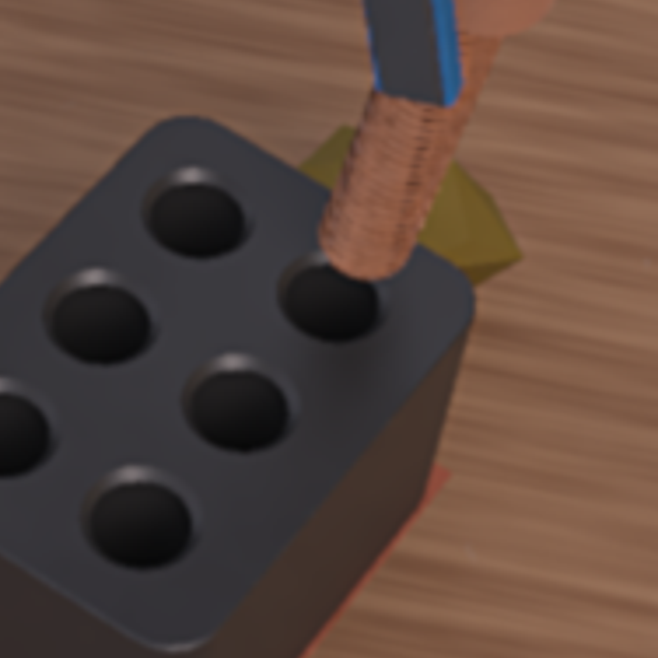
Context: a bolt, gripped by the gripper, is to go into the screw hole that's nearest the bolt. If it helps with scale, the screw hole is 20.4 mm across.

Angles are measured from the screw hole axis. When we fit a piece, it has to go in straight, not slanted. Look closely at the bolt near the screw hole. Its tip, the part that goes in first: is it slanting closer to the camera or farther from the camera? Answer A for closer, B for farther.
B
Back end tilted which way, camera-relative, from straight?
Toward the camera.
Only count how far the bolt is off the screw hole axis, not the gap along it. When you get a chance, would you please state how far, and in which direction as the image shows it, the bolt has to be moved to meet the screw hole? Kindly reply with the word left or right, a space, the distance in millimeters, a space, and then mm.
left 3.8 mm
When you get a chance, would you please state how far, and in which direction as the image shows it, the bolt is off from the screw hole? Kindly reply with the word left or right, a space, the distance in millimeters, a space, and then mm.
right 3.8 mm
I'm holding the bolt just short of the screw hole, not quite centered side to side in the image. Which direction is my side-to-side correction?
Leftward.
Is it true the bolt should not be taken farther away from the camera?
Yes
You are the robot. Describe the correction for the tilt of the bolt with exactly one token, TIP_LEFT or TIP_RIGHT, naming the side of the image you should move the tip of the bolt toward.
TIP_RIGHT
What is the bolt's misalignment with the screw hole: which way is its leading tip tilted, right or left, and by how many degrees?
Left, 5.5 degrees
